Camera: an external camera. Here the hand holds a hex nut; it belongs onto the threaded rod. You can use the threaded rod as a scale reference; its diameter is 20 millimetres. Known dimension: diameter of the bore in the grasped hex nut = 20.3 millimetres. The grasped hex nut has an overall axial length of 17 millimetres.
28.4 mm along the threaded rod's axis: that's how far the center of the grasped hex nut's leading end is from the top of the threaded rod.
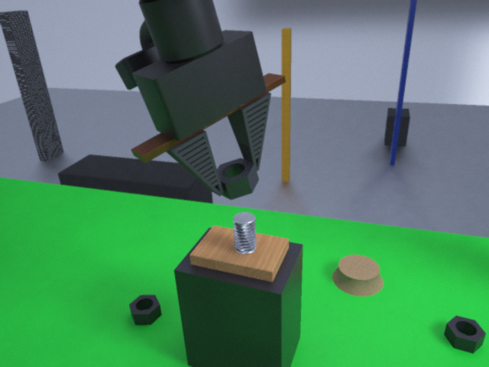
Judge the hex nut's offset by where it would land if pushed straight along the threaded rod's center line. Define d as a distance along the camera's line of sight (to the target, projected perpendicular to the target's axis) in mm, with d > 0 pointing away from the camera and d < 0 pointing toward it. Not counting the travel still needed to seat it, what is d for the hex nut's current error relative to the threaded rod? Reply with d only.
3.8

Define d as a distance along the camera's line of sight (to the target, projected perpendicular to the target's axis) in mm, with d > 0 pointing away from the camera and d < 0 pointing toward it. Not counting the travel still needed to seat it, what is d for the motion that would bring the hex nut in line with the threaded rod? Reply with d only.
-3.8

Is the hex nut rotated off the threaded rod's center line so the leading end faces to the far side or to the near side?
far side

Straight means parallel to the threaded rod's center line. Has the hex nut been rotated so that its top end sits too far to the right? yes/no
no

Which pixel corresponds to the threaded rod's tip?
x=244, y=217

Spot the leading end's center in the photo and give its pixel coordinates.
x=238, y=186

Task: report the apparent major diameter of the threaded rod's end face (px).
21 px

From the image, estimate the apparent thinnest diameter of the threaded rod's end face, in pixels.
11 px

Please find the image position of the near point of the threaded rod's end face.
x=244, y=222

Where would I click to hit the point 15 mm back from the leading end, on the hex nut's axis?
x=233, y=172

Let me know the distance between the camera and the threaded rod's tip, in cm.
35.4 cm

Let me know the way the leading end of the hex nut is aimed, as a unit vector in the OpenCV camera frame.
[0.26, 0.80, 0.54]

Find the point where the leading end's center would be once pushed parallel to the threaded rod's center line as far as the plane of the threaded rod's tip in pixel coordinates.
x=240, y=215

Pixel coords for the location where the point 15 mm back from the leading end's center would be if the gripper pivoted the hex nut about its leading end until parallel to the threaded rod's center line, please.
x=237, y=170
